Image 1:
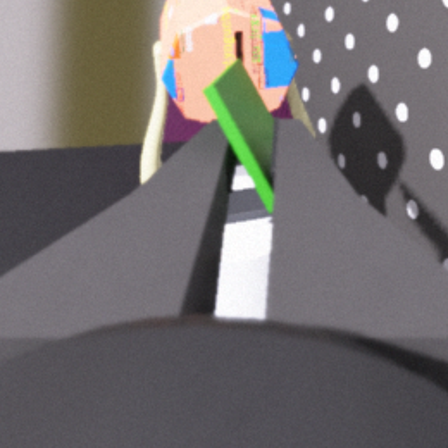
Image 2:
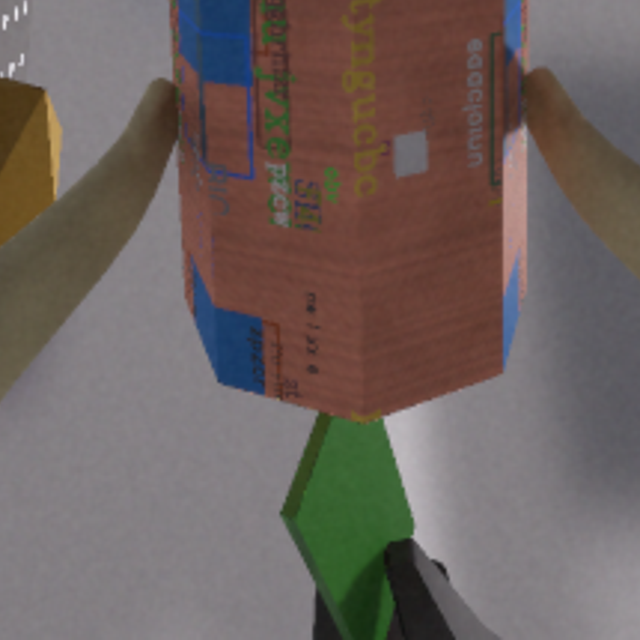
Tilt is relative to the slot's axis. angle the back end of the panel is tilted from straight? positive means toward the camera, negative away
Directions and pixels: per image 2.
-24.8°
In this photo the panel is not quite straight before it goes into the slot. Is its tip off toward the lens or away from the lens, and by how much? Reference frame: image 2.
Toward the lens, 24.8°
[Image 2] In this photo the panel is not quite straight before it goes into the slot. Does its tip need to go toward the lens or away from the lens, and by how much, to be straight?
Away from the lens, 24.8°
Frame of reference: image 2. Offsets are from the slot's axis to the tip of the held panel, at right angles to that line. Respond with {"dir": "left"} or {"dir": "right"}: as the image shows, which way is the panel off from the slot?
{"dir": "left"}
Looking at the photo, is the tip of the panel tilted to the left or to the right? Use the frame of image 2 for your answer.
To the left.
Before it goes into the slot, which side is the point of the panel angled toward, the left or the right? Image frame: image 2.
It's angled toward the left.
